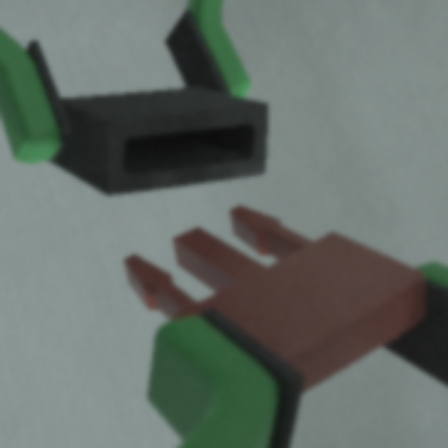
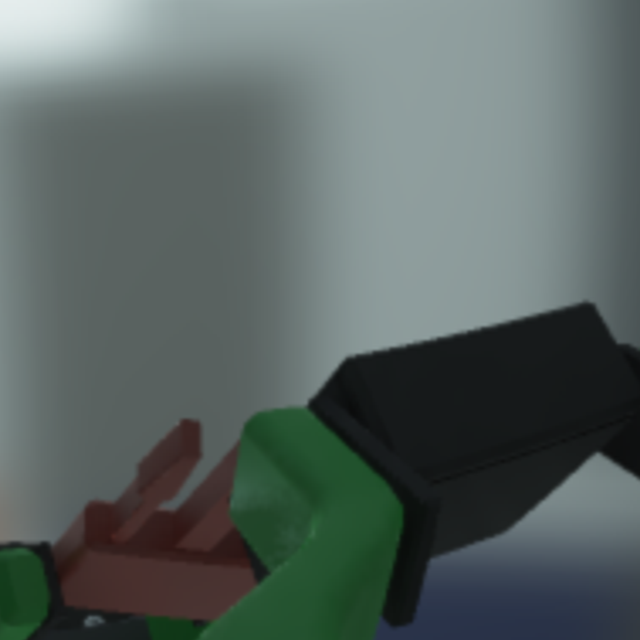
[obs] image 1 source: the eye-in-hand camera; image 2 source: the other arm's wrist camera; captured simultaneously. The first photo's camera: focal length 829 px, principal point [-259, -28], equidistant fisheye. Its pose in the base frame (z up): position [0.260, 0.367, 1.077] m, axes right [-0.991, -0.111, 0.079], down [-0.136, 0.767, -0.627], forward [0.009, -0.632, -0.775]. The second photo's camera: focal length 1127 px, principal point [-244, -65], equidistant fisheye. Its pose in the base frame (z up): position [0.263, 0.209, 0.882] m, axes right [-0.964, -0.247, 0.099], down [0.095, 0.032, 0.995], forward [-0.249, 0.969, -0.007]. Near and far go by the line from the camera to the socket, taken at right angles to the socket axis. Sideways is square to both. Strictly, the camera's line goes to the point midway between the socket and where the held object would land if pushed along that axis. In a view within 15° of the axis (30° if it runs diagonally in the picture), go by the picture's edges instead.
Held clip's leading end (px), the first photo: [186, 244]
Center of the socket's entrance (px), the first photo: [192, 149]
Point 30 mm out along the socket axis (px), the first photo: [282, 182]
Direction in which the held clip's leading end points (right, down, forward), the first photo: [0.04, 0.01, 1.00]
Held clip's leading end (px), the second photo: [270, 448]
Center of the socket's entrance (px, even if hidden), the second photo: [374, 517]
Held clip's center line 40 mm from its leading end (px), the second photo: [153, 569]
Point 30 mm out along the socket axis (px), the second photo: [269, 610]
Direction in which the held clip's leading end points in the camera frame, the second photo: [0.11, -0.80, -0.60]
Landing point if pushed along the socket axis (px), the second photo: [298, 415]
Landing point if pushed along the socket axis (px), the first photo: [165, 232]
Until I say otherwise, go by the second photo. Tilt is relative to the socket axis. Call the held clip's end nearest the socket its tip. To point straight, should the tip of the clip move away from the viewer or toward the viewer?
toward
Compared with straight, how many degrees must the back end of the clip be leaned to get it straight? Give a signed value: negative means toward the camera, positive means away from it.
+2°
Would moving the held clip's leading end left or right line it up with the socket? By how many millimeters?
Right, 16.3 mm
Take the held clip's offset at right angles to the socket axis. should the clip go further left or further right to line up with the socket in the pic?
further right
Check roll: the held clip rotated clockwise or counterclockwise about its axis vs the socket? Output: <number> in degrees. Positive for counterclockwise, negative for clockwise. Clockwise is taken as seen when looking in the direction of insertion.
17
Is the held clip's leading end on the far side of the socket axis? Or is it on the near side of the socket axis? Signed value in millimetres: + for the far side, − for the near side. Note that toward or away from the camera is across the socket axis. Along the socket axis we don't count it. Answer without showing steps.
3.2
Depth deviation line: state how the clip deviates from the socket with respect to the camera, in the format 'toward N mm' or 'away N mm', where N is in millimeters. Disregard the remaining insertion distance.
away 3.2 mm
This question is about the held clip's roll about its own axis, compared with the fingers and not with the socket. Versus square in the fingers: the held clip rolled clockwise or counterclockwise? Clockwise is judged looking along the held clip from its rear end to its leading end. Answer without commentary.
Counterclockwise
